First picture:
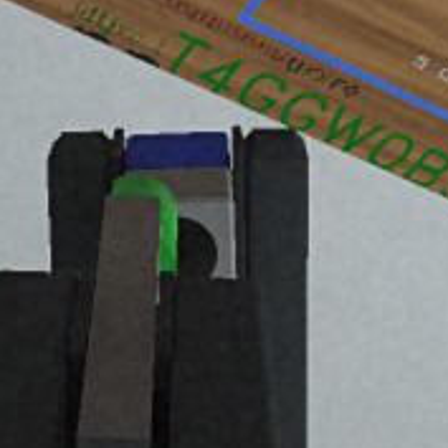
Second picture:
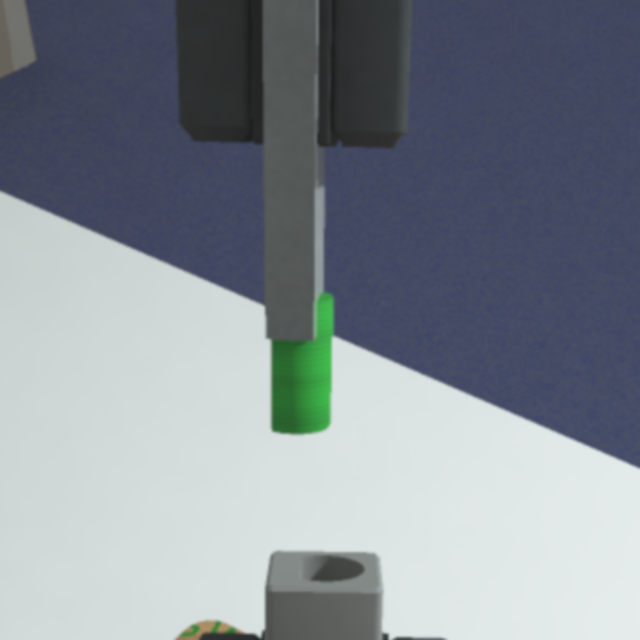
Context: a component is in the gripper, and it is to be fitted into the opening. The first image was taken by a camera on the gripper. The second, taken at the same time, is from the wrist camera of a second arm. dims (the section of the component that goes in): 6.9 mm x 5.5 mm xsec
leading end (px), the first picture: (136, 211)
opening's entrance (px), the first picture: (177, 254)
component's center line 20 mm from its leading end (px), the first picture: (128, 311)
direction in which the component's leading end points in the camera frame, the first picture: [0.01, -0.39, 0.92]
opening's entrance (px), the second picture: (324, 568)
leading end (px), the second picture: (295, 425)
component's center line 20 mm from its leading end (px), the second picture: (295, 205)
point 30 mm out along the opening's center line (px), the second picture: (330, 229)
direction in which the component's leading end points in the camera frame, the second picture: [-0.03, 0.90, 0.43]
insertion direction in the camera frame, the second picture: [-0.03, 0.93, 0.37]
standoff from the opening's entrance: 12 mm
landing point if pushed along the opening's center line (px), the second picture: (294, 540)
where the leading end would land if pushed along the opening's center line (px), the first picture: (140, 171)

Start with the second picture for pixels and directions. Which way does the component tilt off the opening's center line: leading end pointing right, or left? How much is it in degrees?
0°

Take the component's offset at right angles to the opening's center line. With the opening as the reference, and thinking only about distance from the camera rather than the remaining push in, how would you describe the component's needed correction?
Closer to the camera

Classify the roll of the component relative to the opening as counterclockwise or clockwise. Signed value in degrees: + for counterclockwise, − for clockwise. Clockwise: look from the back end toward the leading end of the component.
-4

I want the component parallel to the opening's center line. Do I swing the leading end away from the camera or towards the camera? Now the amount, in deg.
4° towards

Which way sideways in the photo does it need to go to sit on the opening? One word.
right

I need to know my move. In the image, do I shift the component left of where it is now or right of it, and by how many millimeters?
Right of it, 3 mm
